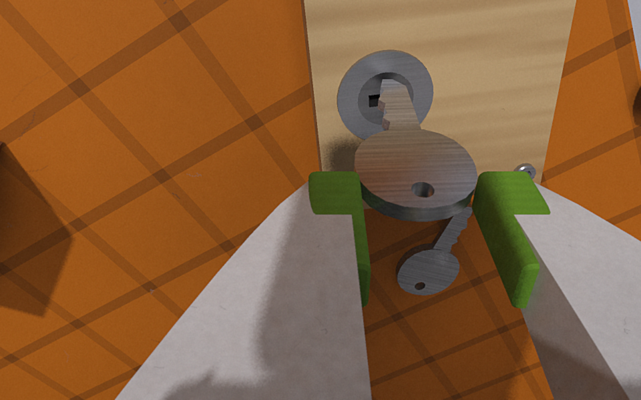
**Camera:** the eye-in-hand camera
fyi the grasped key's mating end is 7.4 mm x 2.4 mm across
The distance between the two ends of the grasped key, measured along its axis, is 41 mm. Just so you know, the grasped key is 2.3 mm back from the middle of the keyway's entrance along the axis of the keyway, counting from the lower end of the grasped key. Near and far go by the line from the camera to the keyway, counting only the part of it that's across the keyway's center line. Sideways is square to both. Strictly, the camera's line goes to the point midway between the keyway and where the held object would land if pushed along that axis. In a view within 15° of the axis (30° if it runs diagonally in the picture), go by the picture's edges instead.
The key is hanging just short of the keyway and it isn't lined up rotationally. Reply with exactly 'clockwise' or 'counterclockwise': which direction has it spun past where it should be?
clockwise

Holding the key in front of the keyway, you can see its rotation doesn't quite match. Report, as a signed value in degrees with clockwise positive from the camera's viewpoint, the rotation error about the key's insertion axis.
+5 degrees
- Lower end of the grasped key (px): [386, 83]

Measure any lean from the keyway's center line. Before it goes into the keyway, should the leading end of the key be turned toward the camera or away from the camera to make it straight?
away

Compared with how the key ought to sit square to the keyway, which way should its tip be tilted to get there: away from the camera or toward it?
Away from the camera

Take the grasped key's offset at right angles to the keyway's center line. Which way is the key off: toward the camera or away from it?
Toward the camera, 4.5 mm.

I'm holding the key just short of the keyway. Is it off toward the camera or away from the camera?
It's off toward the camera.
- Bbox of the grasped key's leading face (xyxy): [381, 79, 392, 88]
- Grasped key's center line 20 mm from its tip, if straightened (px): [407, 123]
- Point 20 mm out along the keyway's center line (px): [405, 139]
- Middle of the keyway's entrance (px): [385, 99]
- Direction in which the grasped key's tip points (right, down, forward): [-0.07, -0.70, 0.71]
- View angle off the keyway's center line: 27°

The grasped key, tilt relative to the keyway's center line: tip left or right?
Right

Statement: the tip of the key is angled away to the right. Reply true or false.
true
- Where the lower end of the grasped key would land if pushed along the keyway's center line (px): [384, 80]
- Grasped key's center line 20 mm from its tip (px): [403, 137]
